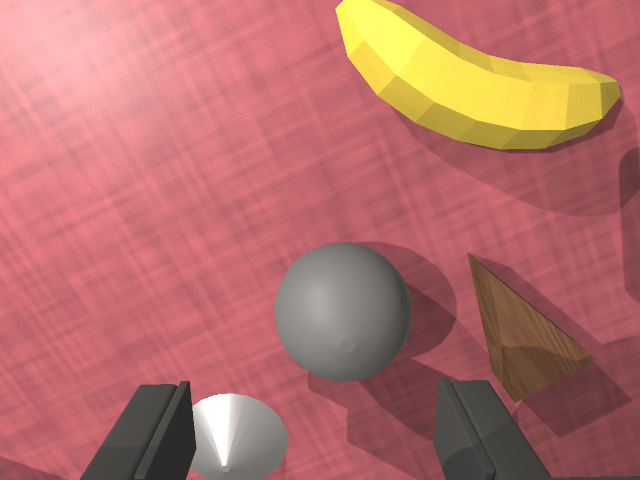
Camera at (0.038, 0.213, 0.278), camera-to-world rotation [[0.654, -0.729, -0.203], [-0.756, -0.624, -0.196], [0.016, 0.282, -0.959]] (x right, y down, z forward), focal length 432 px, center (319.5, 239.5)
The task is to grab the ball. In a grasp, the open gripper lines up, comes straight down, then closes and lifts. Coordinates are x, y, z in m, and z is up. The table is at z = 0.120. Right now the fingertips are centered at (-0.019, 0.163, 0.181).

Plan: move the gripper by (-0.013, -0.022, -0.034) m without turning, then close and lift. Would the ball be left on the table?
Yes

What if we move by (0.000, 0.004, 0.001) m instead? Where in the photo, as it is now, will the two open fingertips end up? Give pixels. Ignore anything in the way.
(178, 408) and (425, 405)
